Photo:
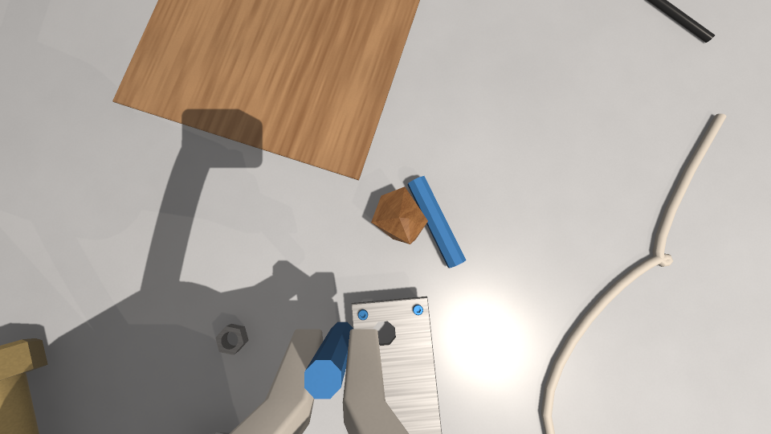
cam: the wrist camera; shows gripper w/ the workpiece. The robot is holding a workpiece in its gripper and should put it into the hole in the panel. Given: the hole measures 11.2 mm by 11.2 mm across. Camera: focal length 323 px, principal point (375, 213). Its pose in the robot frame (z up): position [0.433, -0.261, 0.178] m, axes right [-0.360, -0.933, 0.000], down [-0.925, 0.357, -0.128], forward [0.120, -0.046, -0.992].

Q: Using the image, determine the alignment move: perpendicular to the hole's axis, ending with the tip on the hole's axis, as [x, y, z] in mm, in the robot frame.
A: [-11.4, -14.9, 0.0]

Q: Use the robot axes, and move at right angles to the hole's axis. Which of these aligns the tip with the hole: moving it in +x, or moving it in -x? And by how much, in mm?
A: -x, 11.4 mm

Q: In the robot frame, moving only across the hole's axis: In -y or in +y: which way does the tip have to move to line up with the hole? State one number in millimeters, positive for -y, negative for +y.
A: +14.9

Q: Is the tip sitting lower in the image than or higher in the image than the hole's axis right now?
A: higher

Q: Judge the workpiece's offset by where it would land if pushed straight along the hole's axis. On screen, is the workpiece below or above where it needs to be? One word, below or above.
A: above

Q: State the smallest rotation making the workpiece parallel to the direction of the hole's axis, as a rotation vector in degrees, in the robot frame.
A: [0, 0, 0]

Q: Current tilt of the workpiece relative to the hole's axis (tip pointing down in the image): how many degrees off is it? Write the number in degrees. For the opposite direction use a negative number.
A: 0

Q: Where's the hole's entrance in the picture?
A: (383, 333)

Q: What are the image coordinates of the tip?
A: (342, 333)

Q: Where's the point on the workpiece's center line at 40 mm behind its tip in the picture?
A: (328, 366)

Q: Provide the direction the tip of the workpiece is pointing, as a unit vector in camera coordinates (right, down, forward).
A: [0.00, 0.13, 0.99]

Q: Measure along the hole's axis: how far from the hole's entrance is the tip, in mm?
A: Hard to tell from nearly end-on: roughly 8 to 26 mm. A side view would settle it.

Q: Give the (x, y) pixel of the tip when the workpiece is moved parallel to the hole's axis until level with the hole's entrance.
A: (347, 322)

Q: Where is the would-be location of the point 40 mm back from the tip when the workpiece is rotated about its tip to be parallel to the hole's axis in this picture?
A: (328, 366)
